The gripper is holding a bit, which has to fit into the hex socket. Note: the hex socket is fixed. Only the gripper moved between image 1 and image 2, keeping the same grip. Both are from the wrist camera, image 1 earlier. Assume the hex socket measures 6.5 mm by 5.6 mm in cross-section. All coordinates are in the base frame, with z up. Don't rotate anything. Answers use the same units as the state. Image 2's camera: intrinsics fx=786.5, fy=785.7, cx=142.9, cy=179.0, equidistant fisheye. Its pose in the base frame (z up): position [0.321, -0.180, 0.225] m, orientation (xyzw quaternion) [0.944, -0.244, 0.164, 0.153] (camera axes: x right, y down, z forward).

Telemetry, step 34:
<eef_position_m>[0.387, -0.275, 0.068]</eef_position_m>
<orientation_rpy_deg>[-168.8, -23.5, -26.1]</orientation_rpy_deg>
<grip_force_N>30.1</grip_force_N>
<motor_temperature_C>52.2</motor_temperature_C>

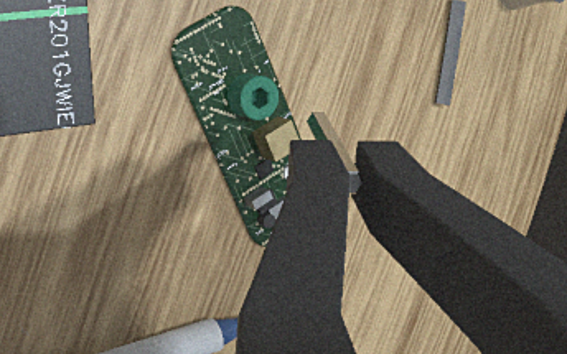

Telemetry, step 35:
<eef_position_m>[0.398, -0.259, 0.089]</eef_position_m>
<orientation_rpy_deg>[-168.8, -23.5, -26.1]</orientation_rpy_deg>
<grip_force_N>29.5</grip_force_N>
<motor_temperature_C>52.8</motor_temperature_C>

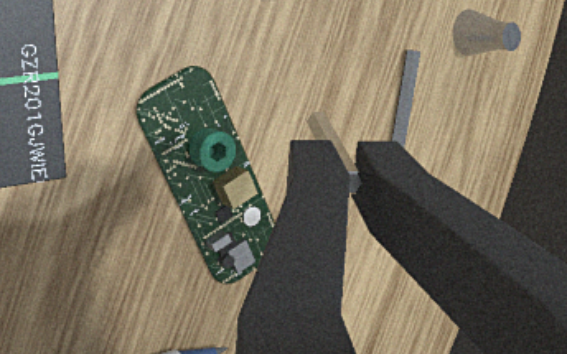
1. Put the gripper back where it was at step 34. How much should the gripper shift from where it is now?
[-0.011, -0.016, -0.021]
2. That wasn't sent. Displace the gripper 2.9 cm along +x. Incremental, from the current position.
[0.029, 0.000, 0.000]
